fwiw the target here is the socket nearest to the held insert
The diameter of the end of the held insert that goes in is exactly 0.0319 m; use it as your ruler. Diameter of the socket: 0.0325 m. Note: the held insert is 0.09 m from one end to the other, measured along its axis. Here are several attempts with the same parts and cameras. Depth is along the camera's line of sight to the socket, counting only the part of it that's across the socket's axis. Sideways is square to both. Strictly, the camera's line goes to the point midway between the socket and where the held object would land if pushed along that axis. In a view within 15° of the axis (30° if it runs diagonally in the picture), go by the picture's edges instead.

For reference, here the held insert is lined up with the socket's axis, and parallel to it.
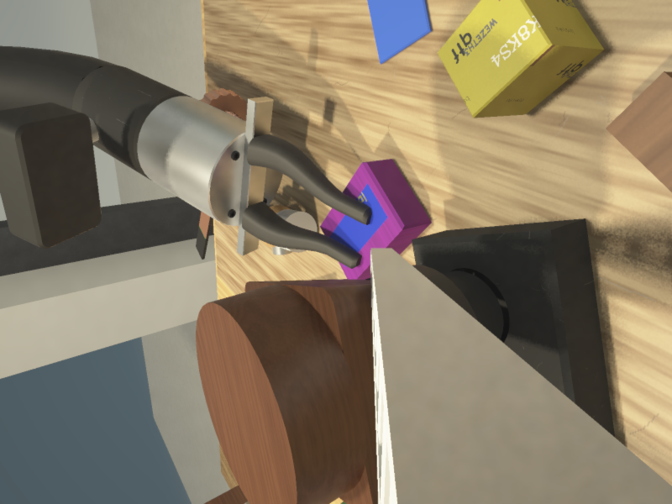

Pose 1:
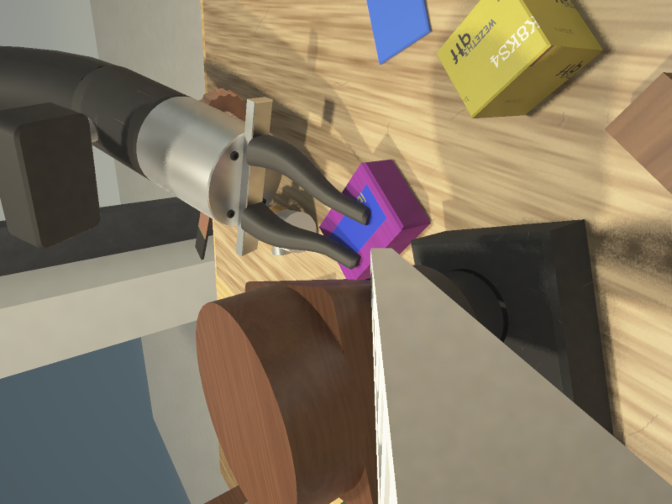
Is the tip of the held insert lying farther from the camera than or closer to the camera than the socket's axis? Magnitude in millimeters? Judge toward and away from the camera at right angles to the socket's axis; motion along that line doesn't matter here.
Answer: 0 mm

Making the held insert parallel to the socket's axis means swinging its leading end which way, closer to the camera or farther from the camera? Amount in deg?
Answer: 0°

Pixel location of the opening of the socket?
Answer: [469, 311]

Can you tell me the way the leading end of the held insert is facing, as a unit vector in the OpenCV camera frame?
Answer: [0.81, -0.21, 0.55]

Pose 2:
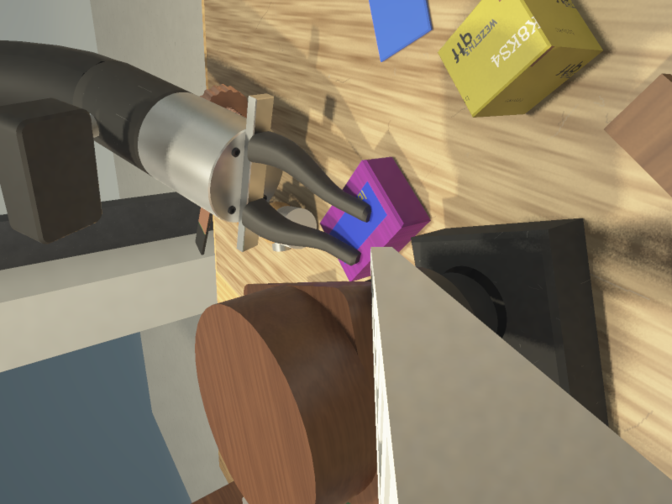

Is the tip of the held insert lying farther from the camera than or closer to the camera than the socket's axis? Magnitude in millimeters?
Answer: Farther, 2 mm

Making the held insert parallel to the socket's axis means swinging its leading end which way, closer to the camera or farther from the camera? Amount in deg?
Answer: Closer, 4°

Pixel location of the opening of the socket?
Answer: [468, 308]

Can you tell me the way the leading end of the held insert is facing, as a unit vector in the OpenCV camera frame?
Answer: [0.76, -0.20, 0.62]

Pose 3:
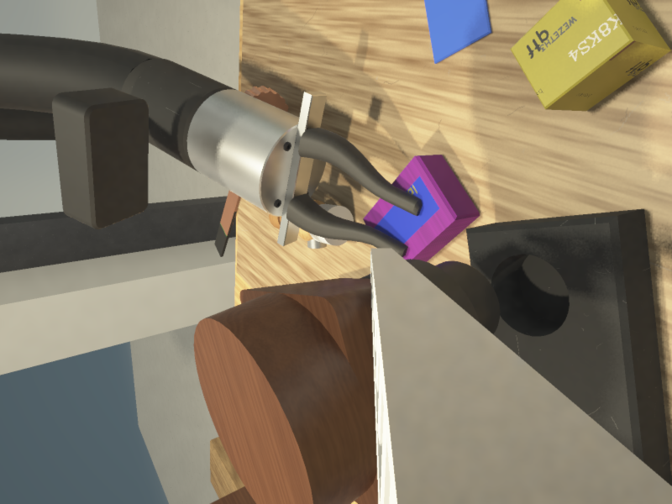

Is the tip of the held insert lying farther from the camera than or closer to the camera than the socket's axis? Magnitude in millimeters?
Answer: Farther, 7 mm

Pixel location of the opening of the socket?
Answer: [527, 295]

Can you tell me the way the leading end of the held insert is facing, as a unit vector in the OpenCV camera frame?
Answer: [0.77, -0.28, 0.57]

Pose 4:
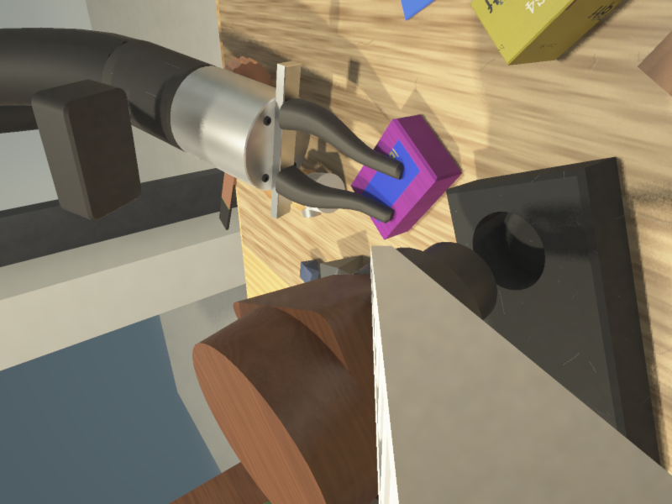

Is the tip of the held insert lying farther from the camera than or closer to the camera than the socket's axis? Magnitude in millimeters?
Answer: Farther, 2 mm

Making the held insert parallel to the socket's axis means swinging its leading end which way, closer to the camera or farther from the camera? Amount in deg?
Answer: Closer, 1°

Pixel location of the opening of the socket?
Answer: [506, 251]

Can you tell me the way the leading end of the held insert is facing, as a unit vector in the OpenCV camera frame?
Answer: [0.72, -0.42, 0.55]

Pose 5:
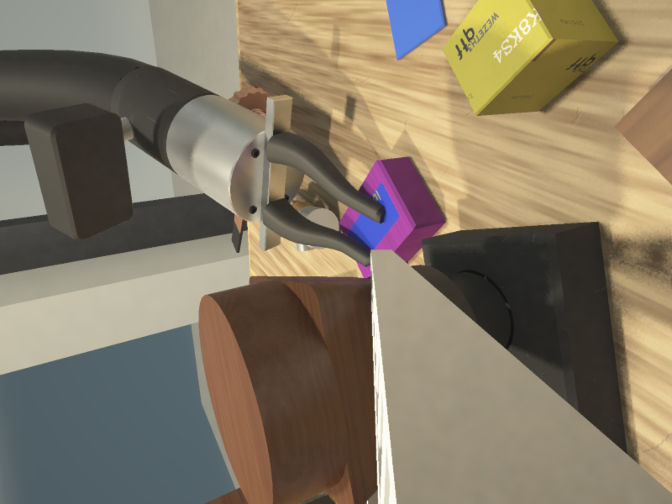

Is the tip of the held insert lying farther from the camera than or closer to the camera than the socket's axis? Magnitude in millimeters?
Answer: 0 mm

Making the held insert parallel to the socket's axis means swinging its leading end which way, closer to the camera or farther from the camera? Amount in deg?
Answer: Closer, 1°

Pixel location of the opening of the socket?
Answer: [476, 314]

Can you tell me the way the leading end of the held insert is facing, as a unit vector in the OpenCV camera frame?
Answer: [0.86, -0.19, 0.47]

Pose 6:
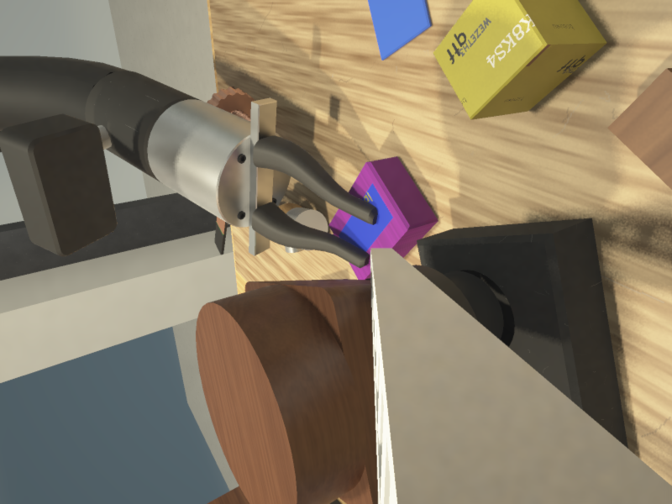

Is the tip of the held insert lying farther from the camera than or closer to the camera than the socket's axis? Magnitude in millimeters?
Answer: Farther, 2 mm

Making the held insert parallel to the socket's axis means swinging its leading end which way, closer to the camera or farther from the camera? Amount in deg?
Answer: Closer, 4°

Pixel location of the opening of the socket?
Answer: [475, 312]

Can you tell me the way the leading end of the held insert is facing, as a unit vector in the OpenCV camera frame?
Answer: [0.81, -0.21, 0.55]

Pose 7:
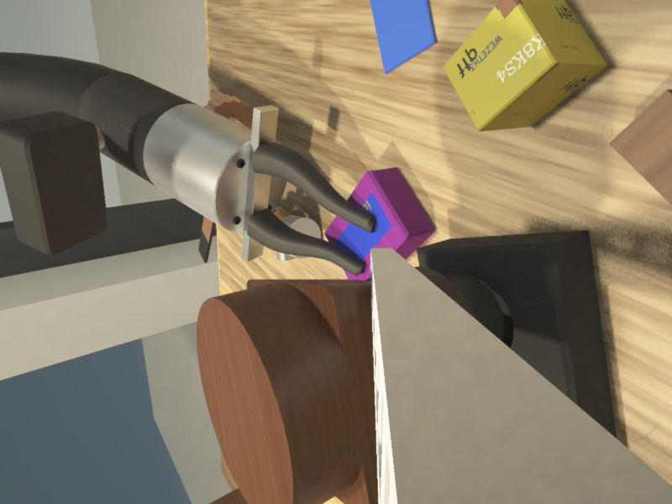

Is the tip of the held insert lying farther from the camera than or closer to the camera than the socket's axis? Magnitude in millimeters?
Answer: Closer, 2 mm

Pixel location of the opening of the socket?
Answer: [474, 319]

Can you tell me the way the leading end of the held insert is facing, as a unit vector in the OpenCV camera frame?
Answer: [0.81, -0.18, 0.55]
